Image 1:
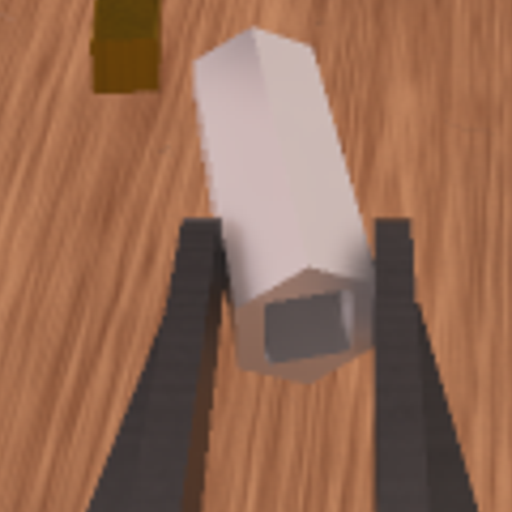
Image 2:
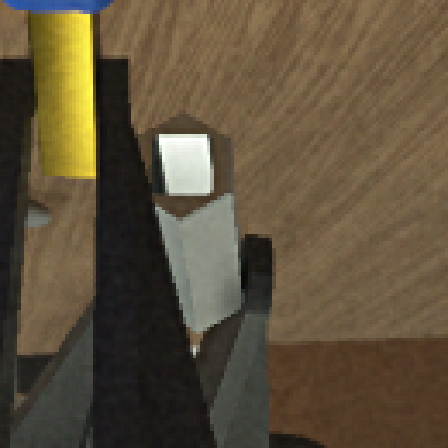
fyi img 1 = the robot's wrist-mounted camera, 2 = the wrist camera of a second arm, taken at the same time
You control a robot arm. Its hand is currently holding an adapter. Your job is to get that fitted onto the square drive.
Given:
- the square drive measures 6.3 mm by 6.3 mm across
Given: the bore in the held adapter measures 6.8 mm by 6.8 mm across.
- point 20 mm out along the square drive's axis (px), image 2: [77, 231]
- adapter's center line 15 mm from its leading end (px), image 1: [278, 192]

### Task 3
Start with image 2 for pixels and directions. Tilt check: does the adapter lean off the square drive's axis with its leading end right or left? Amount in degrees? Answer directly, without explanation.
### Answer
6 deg left

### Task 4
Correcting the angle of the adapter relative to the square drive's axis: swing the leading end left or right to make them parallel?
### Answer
right

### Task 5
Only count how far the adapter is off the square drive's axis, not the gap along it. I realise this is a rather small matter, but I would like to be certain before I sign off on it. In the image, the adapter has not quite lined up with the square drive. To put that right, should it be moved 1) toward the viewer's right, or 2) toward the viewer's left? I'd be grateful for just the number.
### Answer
2

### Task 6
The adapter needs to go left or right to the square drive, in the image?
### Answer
Left
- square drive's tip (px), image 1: [125, 66]
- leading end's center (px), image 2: [181, 164]
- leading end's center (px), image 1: [253, 79]
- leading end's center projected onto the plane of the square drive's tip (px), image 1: [252, 62]
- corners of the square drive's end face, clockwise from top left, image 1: [89, 40], [158, 38], [160, 91], [92, 94]

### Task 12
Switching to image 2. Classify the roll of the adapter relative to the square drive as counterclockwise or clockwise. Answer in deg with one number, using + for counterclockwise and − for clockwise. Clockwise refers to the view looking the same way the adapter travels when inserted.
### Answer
2
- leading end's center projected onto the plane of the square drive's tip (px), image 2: [181, 152]
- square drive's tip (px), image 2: [72, 148]
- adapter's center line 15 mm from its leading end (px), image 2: [191, 226]
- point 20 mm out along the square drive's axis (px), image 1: [114, 221]
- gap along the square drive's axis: 0.26 cm

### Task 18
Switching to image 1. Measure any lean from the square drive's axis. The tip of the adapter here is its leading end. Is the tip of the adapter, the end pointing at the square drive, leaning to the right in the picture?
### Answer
No

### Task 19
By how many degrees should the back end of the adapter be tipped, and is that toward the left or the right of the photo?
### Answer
6°, toward the left.
